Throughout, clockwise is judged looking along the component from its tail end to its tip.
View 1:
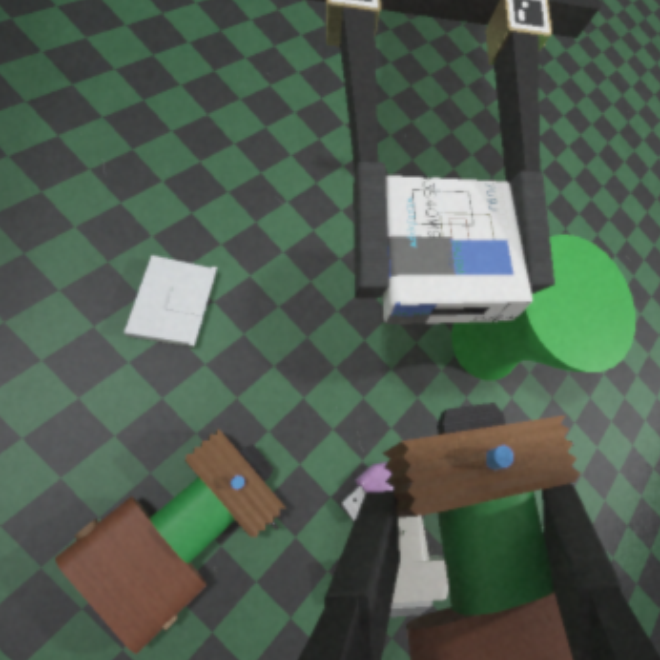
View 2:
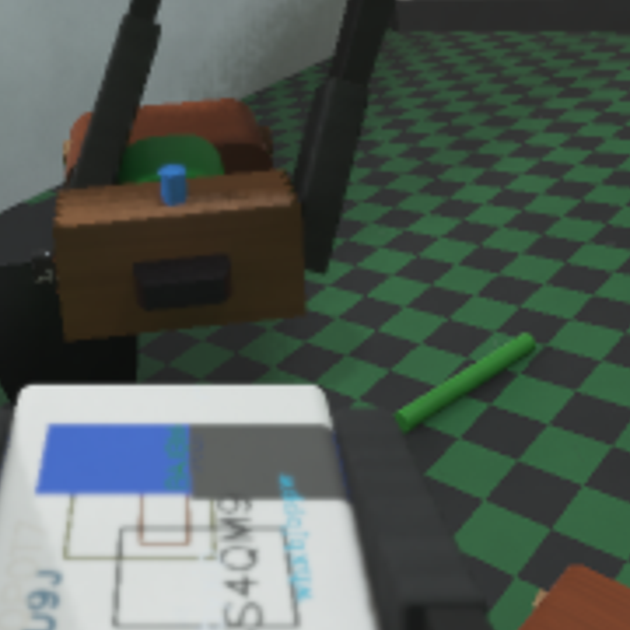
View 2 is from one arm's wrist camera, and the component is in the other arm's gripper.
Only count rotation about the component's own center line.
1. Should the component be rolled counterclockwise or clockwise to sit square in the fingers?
counterclockwise
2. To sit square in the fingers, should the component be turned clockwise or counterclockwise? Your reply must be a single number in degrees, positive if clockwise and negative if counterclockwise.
-20.3
